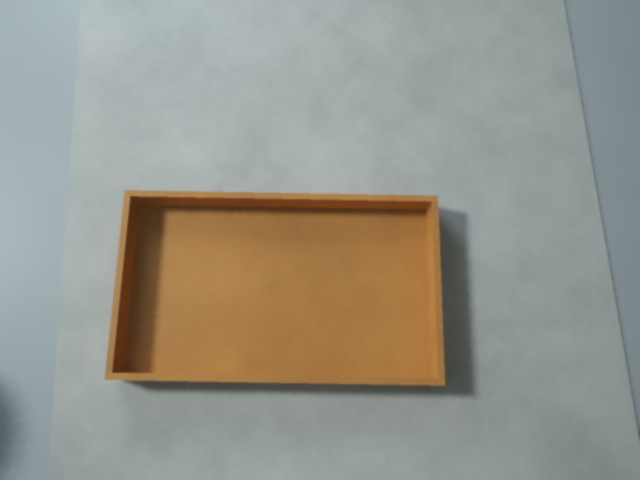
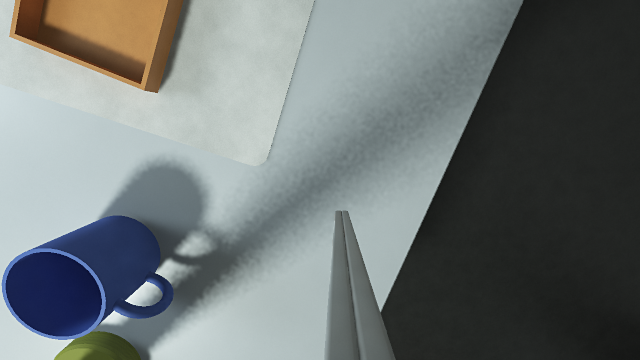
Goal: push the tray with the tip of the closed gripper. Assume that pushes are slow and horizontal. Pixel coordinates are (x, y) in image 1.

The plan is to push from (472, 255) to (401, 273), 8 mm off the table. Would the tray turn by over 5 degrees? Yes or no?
No
